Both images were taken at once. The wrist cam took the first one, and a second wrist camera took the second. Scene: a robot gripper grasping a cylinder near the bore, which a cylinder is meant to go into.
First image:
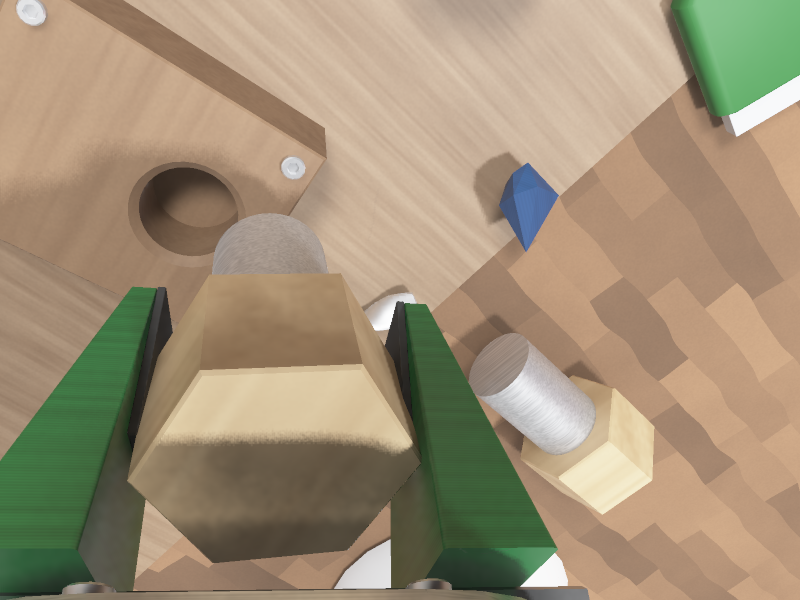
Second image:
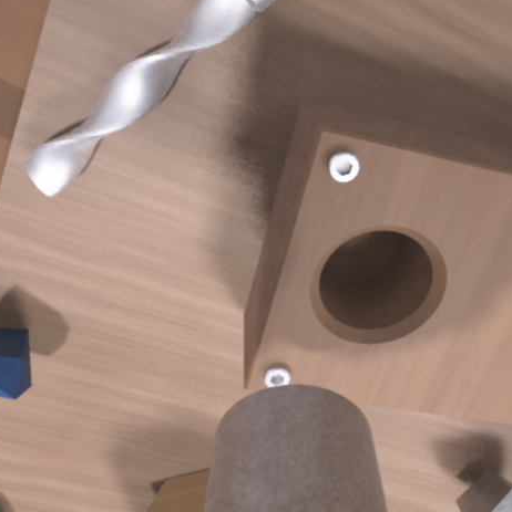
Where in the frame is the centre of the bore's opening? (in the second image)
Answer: [379, 287]
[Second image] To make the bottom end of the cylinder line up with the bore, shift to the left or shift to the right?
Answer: Right
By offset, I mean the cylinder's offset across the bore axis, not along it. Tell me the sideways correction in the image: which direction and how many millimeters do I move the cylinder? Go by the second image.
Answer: Right, 20.1 mm
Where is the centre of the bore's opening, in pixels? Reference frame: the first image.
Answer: [187, 216]
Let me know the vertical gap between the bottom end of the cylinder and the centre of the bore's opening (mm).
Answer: 26.5
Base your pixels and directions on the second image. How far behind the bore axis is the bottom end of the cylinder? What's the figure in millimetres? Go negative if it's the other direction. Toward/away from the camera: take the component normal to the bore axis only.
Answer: 2.1
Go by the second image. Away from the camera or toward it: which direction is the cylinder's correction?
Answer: Toward the camera.
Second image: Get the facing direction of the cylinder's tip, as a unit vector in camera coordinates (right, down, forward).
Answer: [-0.01, -0.38, 0.93]
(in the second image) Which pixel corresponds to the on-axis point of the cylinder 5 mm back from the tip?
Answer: [294, 478]
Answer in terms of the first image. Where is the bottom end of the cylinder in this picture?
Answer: [270, 263]
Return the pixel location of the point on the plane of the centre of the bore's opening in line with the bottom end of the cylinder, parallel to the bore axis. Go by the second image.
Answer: [280, 324]
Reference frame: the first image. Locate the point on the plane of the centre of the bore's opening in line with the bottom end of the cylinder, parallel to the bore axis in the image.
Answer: [275, 212]
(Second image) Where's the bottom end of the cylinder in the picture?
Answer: [293, 444]
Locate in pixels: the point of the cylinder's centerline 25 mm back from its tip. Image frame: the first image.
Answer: [274, 331]
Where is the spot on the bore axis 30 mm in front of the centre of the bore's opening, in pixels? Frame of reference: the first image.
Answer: [164, 277]
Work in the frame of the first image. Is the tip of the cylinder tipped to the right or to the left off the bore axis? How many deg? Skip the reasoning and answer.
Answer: 4.3° left
